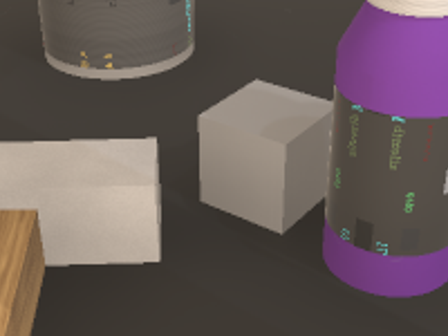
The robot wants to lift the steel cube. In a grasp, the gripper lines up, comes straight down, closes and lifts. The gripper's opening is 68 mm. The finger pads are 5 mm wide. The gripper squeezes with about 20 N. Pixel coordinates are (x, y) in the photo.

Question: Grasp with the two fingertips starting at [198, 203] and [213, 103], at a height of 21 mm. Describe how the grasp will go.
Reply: It slips out as the fingers close.
